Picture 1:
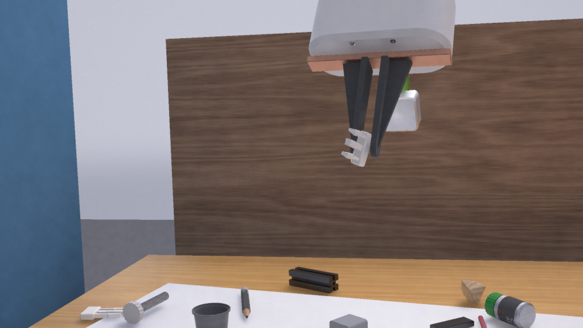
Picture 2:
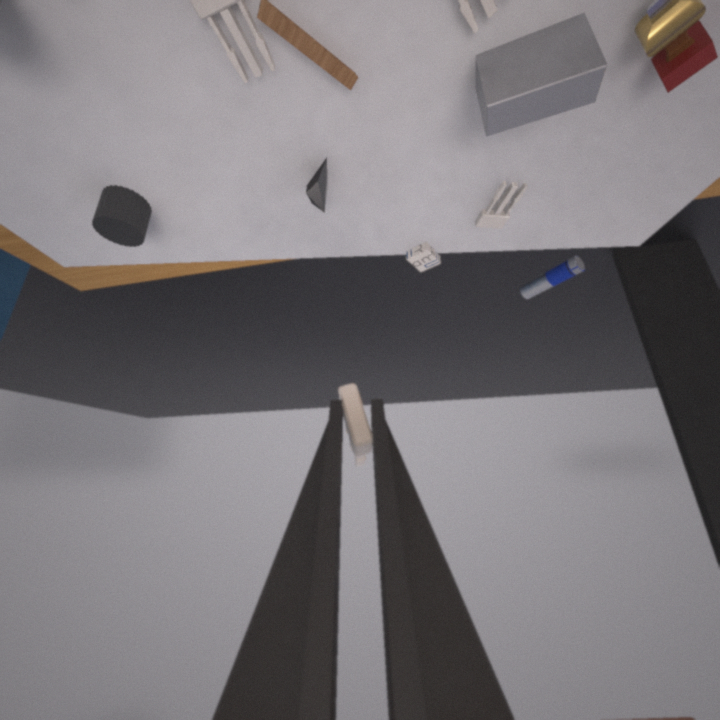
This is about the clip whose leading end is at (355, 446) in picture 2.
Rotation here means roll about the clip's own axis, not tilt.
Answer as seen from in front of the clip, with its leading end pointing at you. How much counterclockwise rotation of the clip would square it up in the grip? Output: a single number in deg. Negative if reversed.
15.2
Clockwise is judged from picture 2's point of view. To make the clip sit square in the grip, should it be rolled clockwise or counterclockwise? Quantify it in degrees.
15.2 degrees clockwise
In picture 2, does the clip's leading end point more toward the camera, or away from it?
Away
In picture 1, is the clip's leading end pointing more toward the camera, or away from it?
Toward
